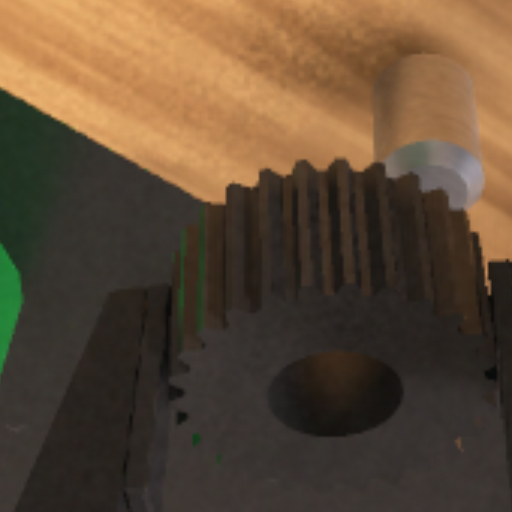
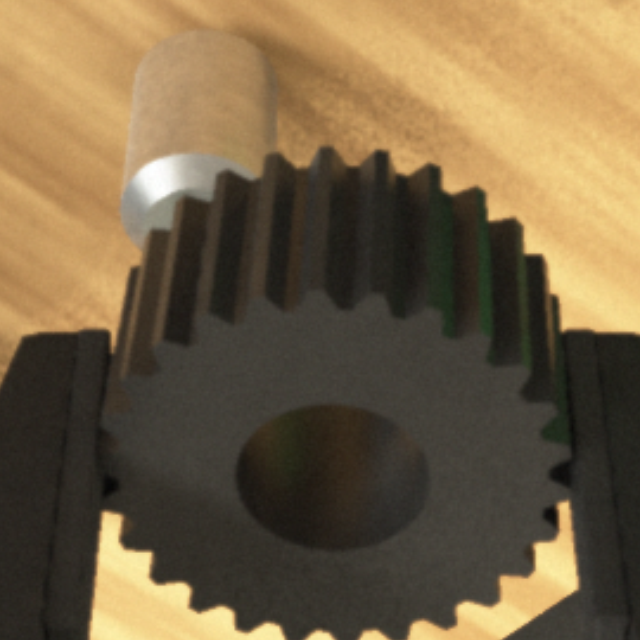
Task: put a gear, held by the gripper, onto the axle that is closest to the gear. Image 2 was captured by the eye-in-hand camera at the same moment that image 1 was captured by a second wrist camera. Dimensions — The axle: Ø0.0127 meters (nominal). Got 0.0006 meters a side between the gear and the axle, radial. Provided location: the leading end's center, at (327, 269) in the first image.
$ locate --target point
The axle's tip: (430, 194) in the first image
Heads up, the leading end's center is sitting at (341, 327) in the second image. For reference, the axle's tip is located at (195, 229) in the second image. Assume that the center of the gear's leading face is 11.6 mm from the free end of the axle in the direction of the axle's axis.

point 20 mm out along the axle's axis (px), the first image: (439, 317)
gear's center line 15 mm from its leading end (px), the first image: (334, 377)
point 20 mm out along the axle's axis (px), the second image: (183, 404)
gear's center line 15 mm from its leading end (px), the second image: (333, 458)
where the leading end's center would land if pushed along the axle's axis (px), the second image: (340, 230)
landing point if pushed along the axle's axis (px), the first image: (328, 200)
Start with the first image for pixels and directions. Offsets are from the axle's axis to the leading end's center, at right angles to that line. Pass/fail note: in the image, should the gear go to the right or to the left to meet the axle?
To the right
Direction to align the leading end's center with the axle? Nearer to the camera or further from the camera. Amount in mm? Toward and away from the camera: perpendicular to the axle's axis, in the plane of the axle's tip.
nearer, 1 mm
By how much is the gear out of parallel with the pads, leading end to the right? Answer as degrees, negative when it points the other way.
-2
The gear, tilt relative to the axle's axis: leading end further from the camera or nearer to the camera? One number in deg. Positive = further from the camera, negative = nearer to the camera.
-5
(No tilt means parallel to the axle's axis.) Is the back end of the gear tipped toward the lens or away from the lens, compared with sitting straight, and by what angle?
Away from the lens, 5°
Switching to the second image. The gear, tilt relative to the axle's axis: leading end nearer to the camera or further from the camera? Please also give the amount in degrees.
further, 5 degrees
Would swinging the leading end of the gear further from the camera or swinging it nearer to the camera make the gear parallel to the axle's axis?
nearer
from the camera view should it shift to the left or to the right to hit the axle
to the left
